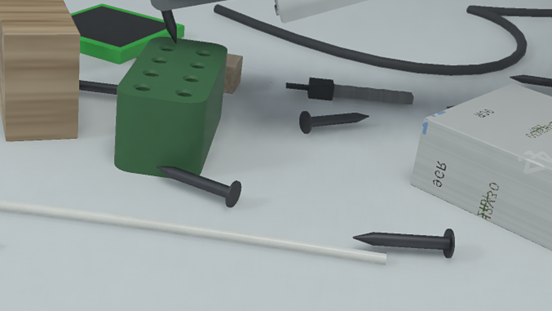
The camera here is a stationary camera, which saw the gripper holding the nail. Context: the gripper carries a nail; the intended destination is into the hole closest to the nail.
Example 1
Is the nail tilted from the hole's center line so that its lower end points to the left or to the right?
Right

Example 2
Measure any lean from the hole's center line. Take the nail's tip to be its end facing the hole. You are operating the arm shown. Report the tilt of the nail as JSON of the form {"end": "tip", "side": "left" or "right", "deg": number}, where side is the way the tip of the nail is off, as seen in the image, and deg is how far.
{"end": "tip", "side": "right", "deg": 21}

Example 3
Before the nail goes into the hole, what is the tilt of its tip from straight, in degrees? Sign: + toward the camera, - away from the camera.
+10°

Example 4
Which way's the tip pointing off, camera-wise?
Toward the camera.

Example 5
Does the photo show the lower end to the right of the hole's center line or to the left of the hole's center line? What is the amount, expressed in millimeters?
Right, 4.1 mm

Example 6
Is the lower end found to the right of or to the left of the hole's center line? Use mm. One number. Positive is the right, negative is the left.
4.1

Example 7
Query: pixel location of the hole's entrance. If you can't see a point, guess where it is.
[167, 48]

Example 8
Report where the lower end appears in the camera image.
[176, 43]

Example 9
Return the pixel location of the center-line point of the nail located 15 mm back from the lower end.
[167, 13]

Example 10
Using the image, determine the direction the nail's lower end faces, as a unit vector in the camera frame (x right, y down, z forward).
[0.27, 0.92, 0.27]

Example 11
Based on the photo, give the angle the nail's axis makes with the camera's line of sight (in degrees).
82°

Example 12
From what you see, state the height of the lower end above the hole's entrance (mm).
2.8 mm

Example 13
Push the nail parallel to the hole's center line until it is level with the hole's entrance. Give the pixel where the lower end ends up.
[175, 49]

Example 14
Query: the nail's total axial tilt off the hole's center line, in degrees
23°
